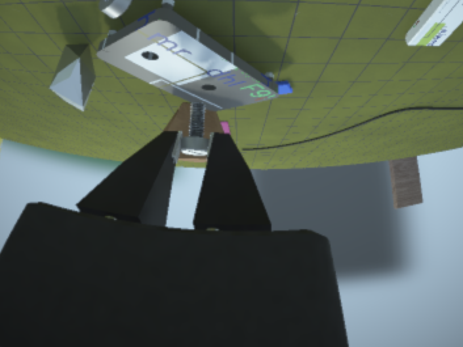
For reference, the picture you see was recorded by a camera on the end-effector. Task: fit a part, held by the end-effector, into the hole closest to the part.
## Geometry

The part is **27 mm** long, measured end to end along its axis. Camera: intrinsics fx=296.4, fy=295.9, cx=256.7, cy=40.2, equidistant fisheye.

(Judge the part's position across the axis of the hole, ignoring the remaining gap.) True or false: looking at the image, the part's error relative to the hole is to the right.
False
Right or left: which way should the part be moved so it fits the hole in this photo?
right
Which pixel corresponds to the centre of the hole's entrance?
(208, 87)
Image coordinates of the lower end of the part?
(198, 103)
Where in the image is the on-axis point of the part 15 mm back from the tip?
(196, 130)
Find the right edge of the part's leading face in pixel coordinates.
(205, 104)
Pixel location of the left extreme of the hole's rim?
(201, 87)
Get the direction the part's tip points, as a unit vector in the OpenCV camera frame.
[-0.01, -0.85, 0.53]
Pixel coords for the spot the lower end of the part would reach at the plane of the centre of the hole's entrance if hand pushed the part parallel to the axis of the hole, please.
(199, 86)
